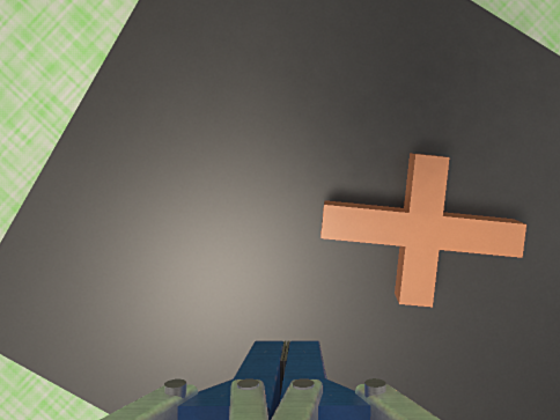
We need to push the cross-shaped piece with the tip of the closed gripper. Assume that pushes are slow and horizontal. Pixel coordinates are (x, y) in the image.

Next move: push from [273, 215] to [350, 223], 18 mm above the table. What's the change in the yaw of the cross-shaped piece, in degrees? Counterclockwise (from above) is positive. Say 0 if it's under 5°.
0
